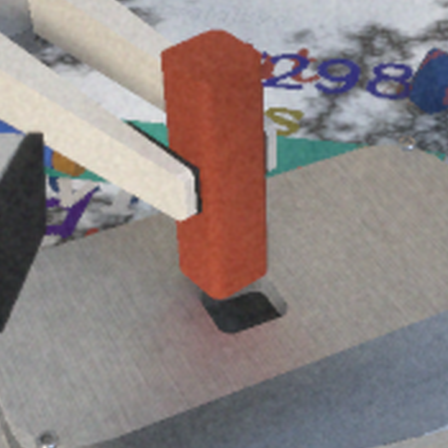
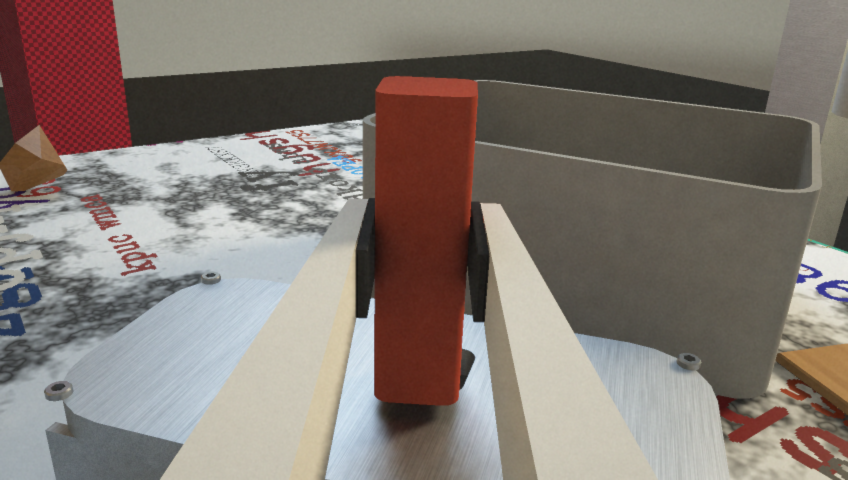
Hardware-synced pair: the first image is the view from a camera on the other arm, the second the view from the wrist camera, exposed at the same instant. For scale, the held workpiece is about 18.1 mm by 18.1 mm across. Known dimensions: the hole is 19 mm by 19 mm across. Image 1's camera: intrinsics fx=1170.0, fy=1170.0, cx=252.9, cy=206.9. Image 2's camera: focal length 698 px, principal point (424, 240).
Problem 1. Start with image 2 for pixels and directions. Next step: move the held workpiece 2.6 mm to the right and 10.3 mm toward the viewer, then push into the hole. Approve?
Not yet. That move goes the wrong way. Roll the held workpiece 13 degrees clockwise, as seen from its rear end. Move the held workpiece 2.6 mm to the right and 10.3 mm away from the viewer. Then push it straight in.
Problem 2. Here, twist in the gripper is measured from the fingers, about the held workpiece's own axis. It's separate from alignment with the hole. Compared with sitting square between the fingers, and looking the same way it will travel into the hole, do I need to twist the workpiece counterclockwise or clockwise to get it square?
counterclockwise
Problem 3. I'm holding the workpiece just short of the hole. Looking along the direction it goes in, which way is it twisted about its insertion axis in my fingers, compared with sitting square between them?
Clockwise
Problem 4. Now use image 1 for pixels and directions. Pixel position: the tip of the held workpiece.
(223, 268)
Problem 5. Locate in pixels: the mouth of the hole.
(242, 301)
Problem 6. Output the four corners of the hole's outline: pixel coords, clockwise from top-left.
(193, 290), (259, 267), (293, 312), (224, 337)
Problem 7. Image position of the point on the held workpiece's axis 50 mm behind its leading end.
(214, 106)
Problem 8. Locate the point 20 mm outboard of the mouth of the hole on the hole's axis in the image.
(239, 241)
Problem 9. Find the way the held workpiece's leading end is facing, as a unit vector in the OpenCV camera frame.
[0.03, 0.78, 0.63]
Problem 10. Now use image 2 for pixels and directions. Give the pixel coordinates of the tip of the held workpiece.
(418, 379)
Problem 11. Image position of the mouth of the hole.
(430, 364)
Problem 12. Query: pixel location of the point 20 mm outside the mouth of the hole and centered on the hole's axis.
(433, 288)
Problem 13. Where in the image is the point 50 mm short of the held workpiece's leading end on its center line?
(425, 158)
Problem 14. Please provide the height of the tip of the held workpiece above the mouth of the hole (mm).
2.8 mm
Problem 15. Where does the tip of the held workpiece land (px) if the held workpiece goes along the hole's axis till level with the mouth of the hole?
(417, 389)
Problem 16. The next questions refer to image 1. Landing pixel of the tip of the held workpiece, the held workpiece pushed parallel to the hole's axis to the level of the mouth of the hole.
(224, 276)
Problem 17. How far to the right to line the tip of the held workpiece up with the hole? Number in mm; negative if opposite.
4.3
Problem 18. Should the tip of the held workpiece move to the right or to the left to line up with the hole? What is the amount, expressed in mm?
Right, 4.3 mm
